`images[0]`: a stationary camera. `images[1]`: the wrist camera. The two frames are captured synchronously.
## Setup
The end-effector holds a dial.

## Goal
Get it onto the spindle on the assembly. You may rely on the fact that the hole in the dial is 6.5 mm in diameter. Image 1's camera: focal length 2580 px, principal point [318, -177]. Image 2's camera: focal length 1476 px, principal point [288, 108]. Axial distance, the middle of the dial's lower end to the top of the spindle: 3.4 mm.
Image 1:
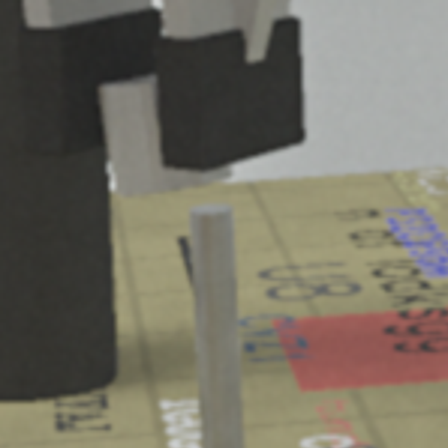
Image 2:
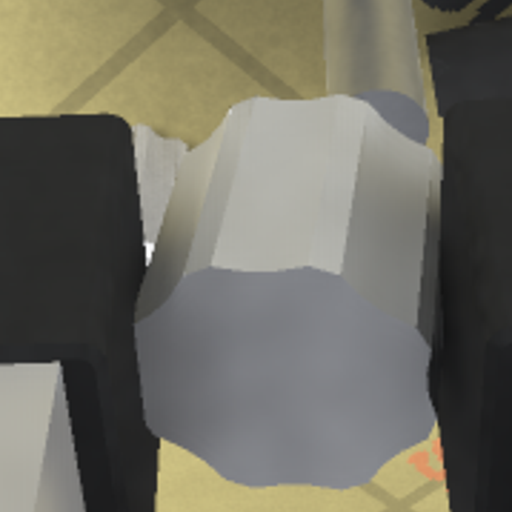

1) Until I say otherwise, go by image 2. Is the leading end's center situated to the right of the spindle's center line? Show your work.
Leading end at [314, 202], spindle at [379, 131]
Gap along the axis ≈ 3.4 mm
Pushed straight on, it lands at [313, 168]
Its miss has a component of 68.1 px to the left
Scale that way ≈ 16.06 px/mm
Offset = 68.1 / 16.06 = 4.2 mm
Final answer: No
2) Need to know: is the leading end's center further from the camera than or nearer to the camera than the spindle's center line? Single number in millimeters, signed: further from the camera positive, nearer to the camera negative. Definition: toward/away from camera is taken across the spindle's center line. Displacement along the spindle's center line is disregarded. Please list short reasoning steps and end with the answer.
Image 2: leading end at [314, 202], spindle at [379, 131]
Image 1: leading end at [174, 186], spindle at [211, 208]
Let g be the gap along the axis, d the offset away from image 2's camera, and s the offset to the right in image 2
s ≈ -4.2 mm
In image 2 it looks 4.0 mm out along the axis: 0.59 g + 0.81 d + 0.03 s = 4.0
In image 1 it looks 3.4 mm out along the axis: 0.98 g - 0.15 d - 0.12 s = 3.4
Solving: g = 3.4 mm, d = 2.6 mm
Final answer: 2.6
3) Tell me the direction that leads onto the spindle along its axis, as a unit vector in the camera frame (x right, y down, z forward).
[-0.01, -0.57, 0.82]
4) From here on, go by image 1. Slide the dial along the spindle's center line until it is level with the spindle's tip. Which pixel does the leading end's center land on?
[175, 210]
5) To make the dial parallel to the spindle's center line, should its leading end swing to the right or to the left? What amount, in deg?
6 degrees left
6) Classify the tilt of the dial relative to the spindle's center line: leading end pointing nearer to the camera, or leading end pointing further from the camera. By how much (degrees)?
5 degrees nearer
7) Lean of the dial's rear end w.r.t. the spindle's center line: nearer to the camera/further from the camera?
Further
